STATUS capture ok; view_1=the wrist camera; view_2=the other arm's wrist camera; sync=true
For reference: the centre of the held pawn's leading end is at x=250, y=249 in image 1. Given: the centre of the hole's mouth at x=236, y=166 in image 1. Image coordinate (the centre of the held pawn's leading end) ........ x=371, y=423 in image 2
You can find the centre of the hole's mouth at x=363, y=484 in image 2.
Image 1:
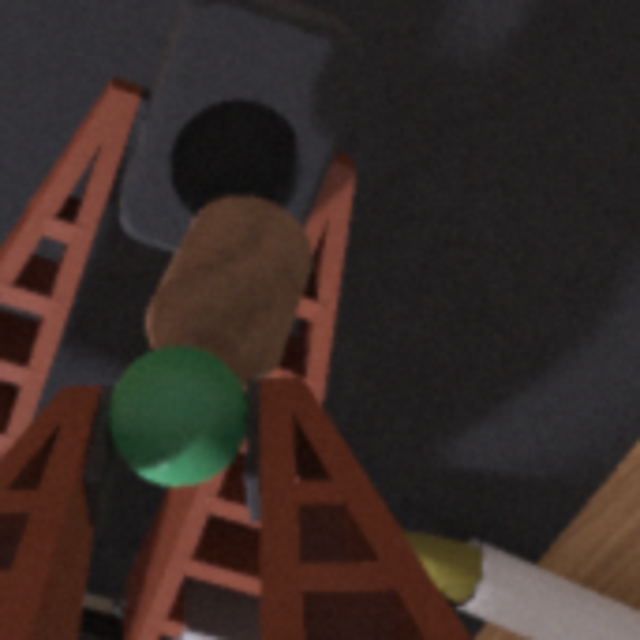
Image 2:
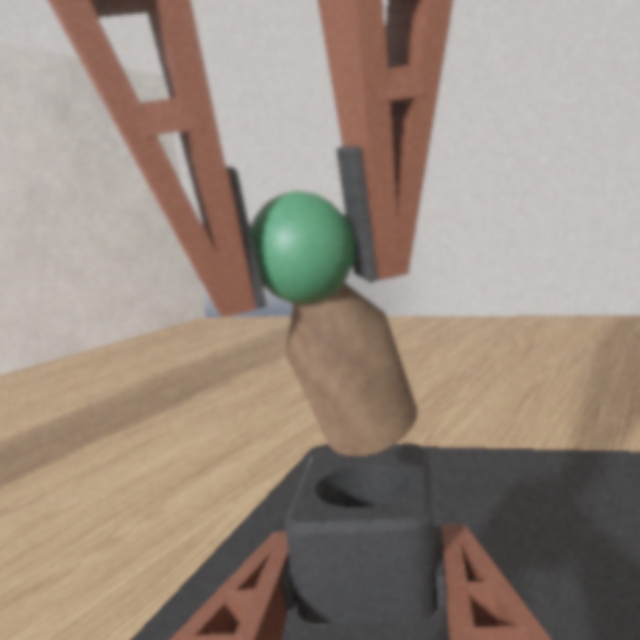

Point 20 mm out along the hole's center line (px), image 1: x=247, y=207
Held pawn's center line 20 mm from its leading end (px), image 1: x=212, y=336
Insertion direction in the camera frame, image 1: [0.00, -0.36, 0.93]
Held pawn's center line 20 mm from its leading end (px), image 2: x=335, y=332
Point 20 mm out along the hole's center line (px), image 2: x=354, y=390
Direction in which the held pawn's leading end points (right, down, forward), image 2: [0.30, 0.71, 0.63]
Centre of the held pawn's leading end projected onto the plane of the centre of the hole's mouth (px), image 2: x=378, y=499
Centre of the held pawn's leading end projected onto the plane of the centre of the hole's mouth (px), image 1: x=241, y=213
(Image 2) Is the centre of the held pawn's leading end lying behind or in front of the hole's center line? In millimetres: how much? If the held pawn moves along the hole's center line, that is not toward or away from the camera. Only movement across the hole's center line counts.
7.1 mm in front
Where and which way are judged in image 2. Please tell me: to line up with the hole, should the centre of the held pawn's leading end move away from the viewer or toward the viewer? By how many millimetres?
7.1 mm away
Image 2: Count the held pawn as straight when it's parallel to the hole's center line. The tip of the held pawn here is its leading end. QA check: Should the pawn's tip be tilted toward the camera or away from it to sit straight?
The tip should be tilted 18° toward the camera.
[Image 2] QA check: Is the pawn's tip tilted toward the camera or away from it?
The tip is tilted 18° away from the camera.
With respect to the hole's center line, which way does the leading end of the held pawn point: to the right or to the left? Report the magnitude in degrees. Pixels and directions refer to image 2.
14° right
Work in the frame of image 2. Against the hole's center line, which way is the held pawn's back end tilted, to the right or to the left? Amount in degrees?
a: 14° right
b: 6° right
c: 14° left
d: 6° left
c
